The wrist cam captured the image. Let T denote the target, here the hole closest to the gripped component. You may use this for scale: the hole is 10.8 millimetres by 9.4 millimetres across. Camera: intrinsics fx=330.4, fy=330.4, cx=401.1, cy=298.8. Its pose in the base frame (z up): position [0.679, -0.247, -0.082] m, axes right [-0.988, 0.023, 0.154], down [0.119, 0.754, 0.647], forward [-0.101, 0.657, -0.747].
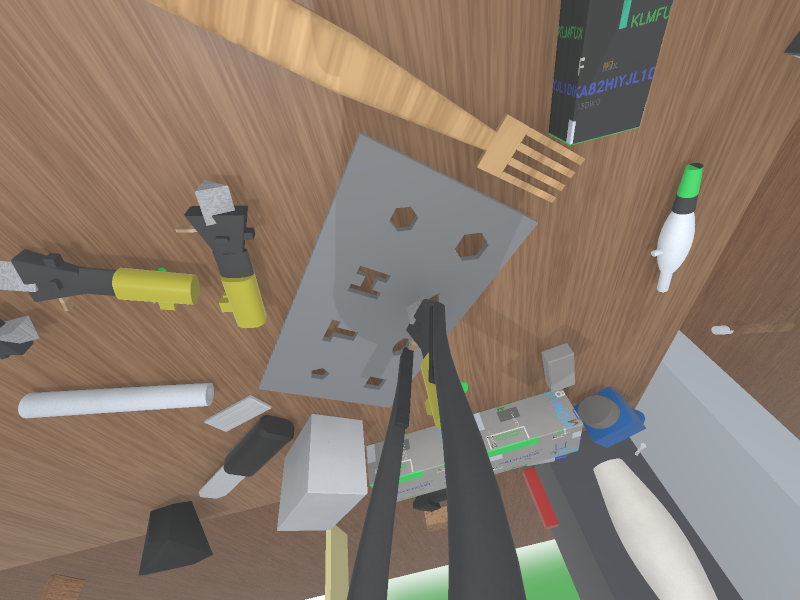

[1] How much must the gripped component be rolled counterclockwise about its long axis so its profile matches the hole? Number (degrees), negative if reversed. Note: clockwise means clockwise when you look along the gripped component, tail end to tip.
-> -3
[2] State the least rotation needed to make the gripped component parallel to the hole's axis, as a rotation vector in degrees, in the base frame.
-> [-5, -1, 0]
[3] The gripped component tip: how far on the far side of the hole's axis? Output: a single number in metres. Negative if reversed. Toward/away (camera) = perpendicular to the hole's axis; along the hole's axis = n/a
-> -0.004
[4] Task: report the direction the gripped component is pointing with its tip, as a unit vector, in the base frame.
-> [-0.01, 0.09, -1.00]
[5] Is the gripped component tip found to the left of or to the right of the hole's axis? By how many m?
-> 0.006 m left
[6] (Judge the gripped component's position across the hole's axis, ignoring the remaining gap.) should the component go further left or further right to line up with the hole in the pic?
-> further right
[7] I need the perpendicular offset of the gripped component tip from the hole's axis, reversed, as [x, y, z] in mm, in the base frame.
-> [-7.1, 2.0, 0.0]
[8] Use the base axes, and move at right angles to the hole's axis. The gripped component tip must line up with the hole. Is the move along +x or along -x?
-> -x
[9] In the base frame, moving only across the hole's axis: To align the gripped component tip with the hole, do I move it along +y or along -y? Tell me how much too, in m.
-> 0.002 m +y
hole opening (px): (432, 302)
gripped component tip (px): (418, 305)
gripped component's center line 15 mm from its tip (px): (424, 327)
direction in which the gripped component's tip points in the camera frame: [-0.14, -0.58, 0.81]
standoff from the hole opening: 0.003 m
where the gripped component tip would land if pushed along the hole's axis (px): (417, 301)
